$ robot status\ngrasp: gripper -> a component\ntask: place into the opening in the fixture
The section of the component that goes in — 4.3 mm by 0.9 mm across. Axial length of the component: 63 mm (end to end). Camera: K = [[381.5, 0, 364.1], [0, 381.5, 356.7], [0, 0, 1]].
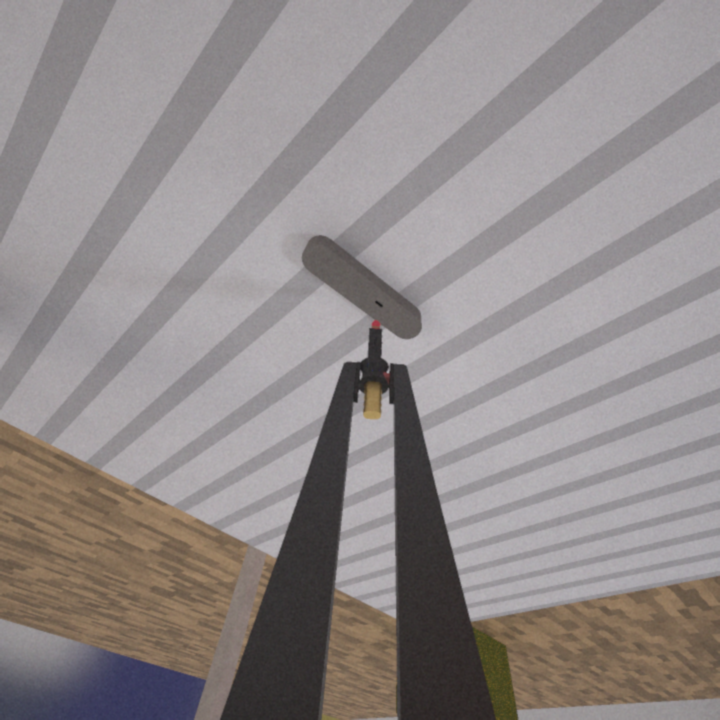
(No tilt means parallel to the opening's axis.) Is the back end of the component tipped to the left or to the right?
right
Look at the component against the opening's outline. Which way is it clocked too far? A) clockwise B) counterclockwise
B
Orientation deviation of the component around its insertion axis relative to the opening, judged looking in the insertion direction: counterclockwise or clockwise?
counterclockwise
